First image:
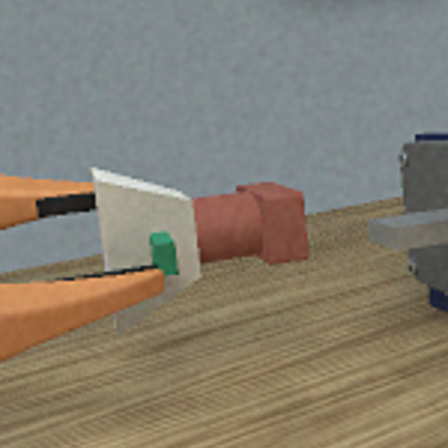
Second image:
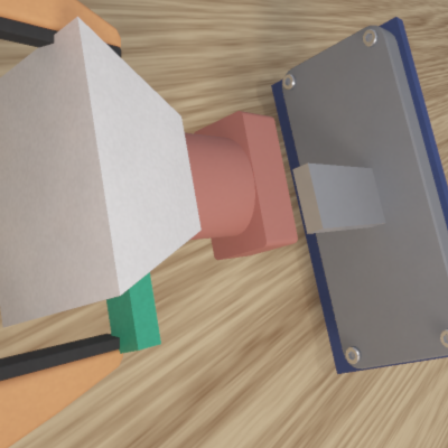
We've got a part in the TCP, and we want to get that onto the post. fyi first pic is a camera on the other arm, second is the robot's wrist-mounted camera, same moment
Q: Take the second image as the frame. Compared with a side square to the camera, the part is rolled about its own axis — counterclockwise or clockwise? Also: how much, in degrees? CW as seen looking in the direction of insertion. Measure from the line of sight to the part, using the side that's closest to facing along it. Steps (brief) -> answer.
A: Across its leading end, its midline runs from [249, 126] to [273, 249]
Square to the camera, that would run from [261, 123] to [260, 250]
So it's rolled about 16° counterclockwise
=> 16° counterclockwise
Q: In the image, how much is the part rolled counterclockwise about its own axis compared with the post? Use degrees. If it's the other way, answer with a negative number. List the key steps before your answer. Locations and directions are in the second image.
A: Across its leading end, its midline runs from [249, 126] to [273, 249]
Matched to the post, that would run from [248, 127] to [274, 249]
So it's rolled about 2° clockwise
=> -2
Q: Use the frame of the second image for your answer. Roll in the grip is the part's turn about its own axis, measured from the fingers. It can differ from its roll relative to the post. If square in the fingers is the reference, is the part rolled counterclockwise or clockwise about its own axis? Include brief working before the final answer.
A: Across its leading end, its midline runs from [249, 126] to [273, 249]
Square in the fingers, that would run from [260, 123] to [261, 250]
So it's rolled about 14° counterclockwise
=> Counterclockwise
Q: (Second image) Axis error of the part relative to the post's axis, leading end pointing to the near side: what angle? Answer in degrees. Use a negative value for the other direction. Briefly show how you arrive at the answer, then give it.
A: If it were straight, the part would be seen about 46° from end-on
It's seen about 46° from end-on
Its tail end leans 46 - 46 = 0°
=> 0
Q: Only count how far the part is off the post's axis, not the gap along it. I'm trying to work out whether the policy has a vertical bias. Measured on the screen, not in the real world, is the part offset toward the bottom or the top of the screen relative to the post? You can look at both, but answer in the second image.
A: Top
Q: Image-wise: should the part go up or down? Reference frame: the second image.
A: Down
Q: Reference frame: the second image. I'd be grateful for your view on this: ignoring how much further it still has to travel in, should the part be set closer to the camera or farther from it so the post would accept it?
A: farther
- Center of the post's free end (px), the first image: [382, 234]
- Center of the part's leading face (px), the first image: [288, 217]
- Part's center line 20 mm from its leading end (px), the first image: [213, 228]
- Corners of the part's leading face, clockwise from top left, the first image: [270, 180], [303, 191], [309, 260], [276, 240]
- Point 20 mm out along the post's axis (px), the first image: [312, 245]
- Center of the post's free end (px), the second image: [307, 198]
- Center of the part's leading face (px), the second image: [261, 187]
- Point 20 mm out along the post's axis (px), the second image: [255, 199]
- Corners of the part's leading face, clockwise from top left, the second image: [226, 137], [274, 115], [299, 242], [248, 256]
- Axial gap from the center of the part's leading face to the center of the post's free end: 25.5 mm
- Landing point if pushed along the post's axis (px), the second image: [328, 188]
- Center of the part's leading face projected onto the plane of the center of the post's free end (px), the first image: [378, 205]
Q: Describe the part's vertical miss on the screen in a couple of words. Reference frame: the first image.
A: Too far up
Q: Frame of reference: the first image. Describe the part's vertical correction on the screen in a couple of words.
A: Move it down
